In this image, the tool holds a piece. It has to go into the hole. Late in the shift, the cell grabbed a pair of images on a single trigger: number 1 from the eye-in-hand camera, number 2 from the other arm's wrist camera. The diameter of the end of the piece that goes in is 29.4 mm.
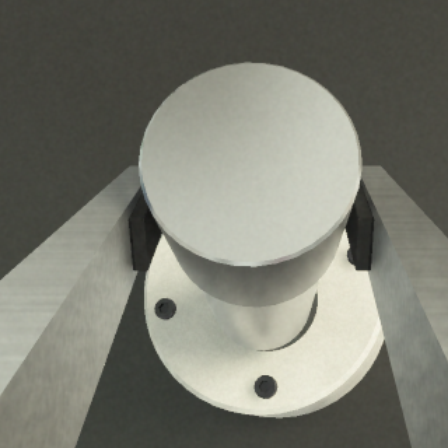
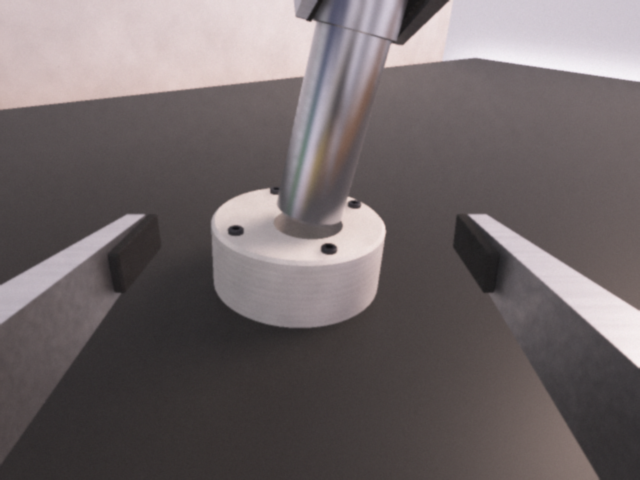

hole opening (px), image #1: (268, 300)
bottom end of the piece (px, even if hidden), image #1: (262, 301)
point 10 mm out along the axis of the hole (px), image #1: (261, 293)
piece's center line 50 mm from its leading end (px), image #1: (258, 257)
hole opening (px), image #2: (308, 223)
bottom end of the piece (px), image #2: (308, 214)
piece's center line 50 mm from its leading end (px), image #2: (336, 99)
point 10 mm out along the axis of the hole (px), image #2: (309, 202)
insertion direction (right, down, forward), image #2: [-0.07, 0.88, 0.47]
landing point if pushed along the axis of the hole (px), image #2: (307, 224)
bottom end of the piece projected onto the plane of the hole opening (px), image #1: (265, 305)
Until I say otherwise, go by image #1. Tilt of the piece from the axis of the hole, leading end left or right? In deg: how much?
left, 11°
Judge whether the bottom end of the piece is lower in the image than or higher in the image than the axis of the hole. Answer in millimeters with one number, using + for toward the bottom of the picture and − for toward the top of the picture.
1.4
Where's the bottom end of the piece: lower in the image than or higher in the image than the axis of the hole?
lower
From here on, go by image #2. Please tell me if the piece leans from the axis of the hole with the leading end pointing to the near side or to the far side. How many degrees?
near side, 4°
